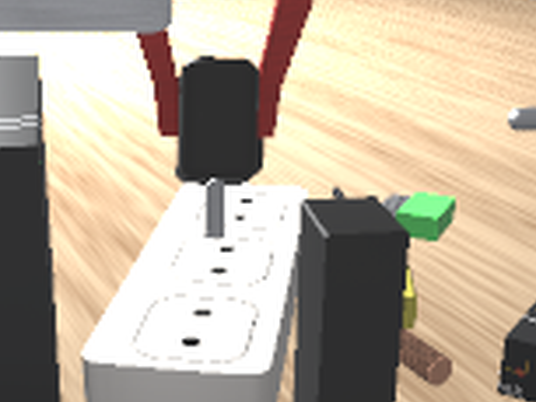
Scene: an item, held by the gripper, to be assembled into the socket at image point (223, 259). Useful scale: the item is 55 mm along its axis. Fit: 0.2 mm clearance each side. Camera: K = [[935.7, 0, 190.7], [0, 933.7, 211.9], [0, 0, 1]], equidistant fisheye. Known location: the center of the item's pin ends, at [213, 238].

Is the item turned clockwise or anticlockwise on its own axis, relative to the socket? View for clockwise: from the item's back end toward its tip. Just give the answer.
Anticlockwise
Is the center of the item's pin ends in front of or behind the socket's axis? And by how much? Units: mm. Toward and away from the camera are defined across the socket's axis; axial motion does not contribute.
Unclear from this view: probably between 25.0 mm in front and 12.0 mm in front. A closer look or another angle would help.
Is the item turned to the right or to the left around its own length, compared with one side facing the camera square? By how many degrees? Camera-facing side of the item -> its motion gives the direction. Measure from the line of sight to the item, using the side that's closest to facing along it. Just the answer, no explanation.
5° right
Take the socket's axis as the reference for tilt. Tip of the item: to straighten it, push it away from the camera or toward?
Away
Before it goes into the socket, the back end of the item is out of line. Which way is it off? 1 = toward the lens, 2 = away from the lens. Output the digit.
2
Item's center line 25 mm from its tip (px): [215, 159]
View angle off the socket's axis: 67°
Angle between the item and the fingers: 10°
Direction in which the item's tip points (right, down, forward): [-0.02, 1.00, -0.03]
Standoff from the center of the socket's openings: 15.3 mm
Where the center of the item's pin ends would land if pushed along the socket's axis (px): [213, 282]
